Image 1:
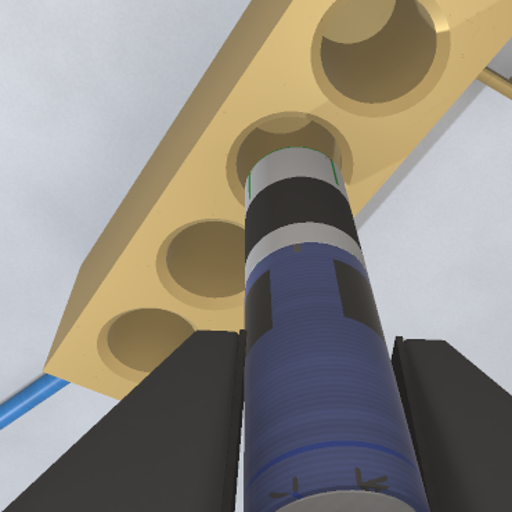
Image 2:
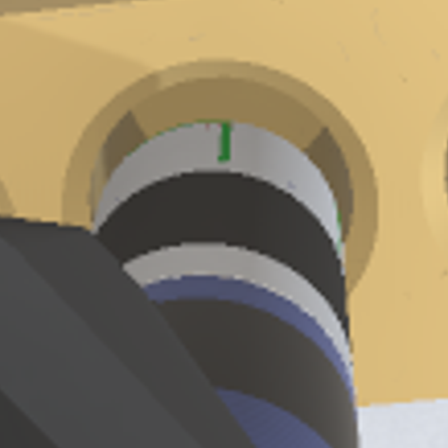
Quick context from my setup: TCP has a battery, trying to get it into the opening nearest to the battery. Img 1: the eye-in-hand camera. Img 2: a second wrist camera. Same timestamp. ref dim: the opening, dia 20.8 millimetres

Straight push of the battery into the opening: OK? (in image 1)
Yes. It's lined up and straight, so slide it straight in.
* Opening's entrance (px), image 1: (289, 170)
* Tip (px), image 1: (294, 189)
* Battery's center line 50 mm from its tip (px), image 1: (322, 413)
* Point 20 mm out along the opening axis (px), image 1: (297, 229)
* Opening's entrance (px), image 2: (220, 212)
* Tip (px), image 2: (217, 235)
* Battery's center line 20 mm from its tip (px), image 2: (208, 351)
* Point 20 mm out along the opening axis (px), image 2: (211, 319)
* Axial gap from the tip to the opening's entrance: 6.4 mm
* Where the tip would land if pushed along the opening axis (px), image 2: (220, 205)
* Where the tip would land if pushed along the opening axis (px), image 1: (292, 171)
